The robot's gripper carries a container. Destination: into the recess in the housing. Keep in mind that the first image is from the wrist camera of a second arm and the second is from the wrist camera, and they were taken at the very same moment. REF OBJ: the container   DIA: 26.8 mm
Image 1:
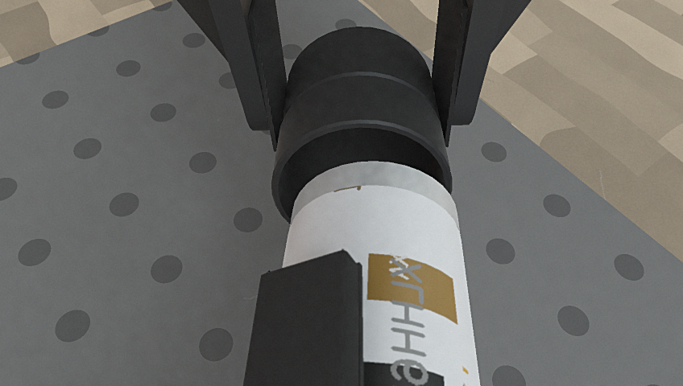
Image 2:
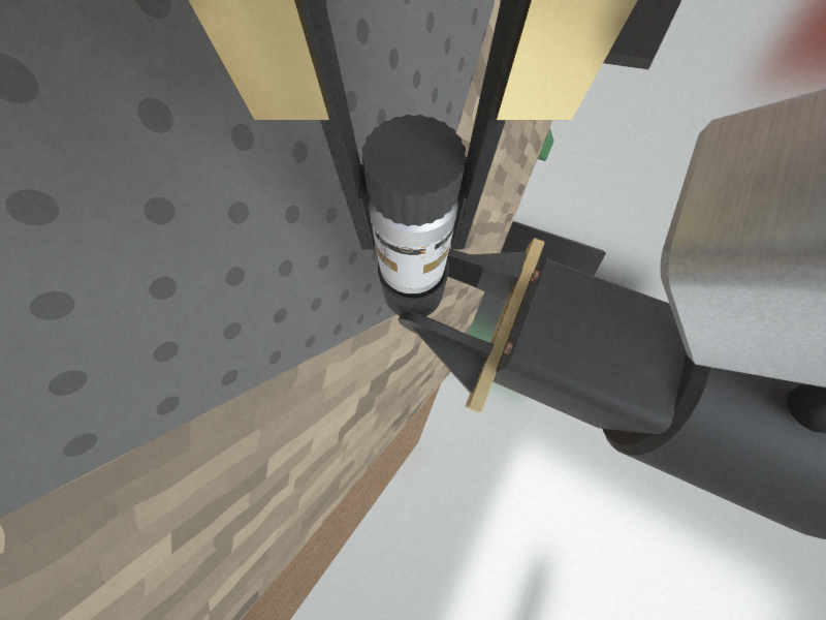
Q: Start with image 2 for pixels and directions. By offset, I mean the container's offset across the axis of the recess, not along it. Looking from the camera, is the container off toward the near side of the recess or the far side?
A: Near side

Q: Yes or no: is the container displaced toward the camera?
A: Yes

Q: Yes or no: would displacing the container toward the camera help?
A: No

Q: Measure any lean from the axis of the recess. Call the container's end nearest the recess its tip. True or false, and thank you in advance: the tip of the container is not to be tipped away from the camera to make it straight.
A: False

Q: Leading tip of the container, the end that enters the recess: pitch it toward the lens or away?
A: Away

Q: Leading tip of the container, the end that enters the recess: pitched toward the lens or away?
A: Toward the lens
